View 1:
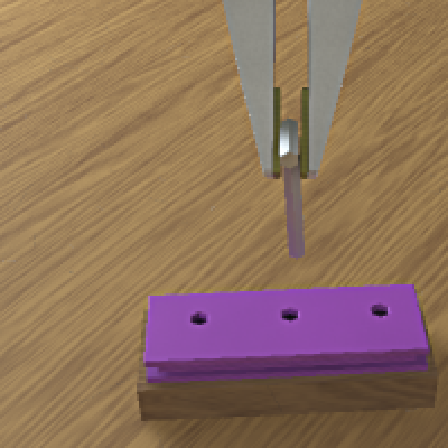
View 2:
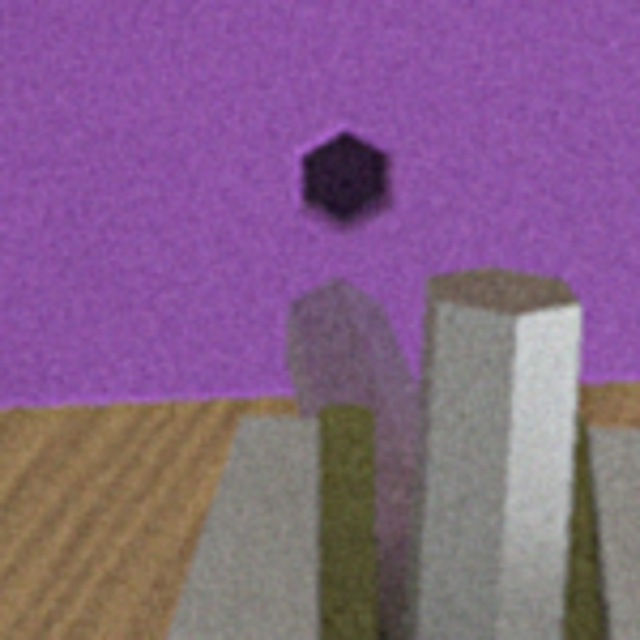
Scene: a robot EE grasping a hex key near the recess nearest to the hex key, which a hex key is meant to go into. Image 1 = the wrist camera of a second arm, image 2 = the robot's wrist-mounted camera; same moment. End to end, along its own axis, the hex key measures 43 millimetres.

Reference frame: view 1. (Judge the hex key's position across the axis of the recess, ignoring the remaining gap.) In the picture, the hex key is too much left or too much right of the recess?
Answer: Too much right

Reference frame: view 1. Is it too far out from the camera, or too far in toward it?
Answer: Too far out from the camera, 1.5 mm.

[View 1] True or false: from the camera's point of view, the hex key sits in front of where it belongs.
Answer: False

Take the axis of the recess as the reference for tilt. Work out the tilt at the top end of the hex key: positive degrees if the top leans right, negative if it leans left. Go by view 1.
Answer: -2°

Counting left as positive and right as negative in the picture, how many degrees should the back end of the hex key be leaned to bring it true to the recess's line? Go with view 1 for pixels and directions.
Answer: -2°
